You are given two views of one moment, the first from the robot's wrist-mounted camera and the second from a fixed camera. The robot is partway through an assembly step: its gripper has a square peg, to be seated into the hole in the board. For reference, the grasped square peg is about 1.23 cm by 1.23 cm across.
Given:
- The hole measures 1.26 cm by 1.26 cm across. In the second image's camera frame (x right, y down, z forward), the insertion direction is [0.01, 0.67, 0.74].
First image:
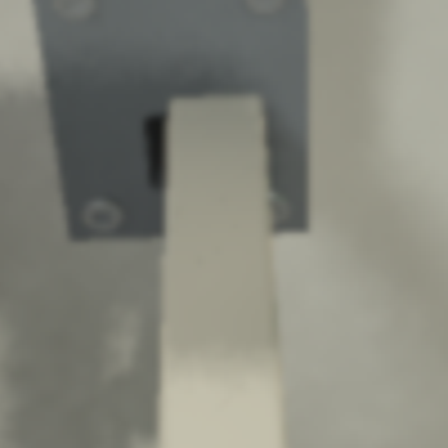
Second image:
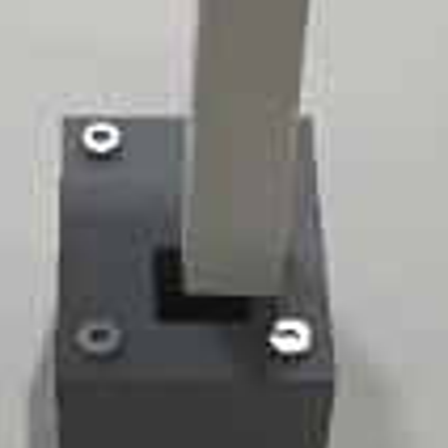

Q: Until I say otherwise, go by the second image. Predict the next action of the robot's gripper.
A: Swing the square peg's rear end 6° closer to the camera, pivoting on its tip. Move the square peg 3 mm left and 3 mm closer to the camera. Then slide it straight in.

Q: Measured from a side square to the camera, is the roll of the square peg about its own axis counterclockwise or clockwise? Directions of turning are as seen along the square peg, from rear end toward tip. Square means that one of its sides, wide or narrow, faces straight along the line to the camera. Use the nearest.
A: Counterclockwise
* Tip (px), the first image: [217, 136]
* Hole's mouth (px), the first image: [191, 152]
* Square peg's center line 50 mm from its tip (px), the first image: [222, 364]
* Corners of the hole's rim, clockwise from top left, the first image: [142, 115], [235, 112], [239, 187], [149, 190]
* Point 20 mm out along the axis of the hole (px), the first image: [189, 245]
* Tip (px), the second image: [230, 262]
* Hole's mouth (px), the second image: [202, 284]
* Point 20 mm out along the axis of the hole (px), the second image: [207, 181]
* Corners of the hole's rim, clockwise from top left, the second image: [152, 246], [249, 246], [253, 323], [153, 323]
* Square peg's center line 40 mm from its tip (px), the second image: [248, 14]
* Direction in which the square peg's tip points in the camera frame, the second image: [-0.01, 0.75, 0.67]
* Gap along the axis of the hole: 1 mm
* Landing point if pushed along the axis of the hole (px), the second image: [230, 266]
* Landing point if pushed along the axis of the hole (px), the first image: [217, 133]

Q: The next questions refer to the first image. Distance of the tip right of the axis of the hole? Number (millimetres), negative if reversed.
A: +3

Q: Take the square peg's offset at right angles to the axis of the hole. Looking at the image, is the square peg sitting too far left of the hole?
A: No

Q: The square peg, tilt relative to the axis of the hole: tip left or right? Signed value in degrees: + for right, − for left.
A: -1
